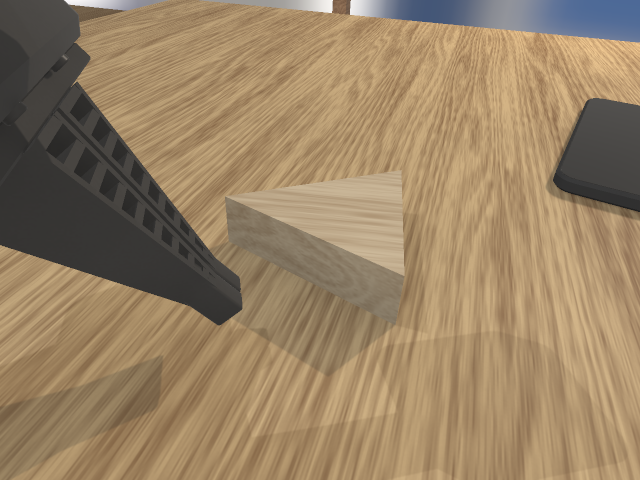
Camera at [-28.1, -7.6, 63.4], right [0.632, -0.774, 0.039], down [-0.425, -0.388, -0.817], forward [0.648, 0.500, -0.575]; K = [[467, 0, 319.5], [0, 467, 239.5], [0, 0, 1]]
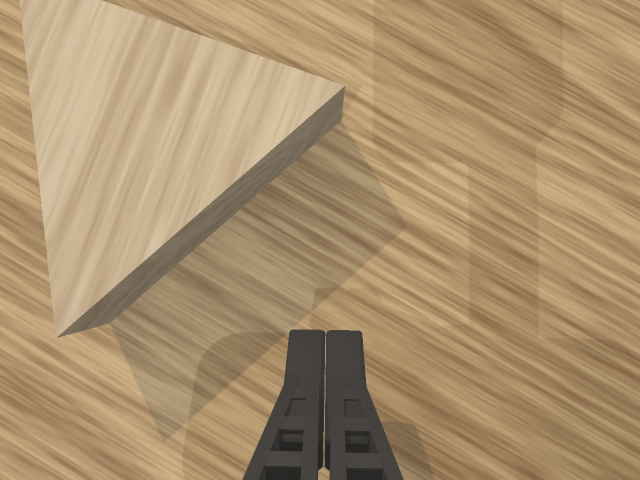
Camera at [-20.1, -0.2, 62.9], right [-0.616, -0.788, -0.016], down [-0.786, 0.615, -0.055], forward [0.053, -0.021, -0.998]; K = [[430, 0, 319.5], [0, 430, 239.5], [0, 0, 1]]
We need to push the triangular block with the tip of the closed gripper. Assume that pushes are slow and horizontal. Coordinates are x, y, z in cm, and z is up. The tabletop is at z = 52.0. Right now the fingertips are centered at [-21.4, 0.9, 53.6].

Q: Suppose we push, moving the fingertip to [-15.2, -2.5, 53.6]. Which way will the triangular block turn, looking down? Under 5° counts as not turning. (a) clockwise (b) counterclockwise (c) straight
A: b
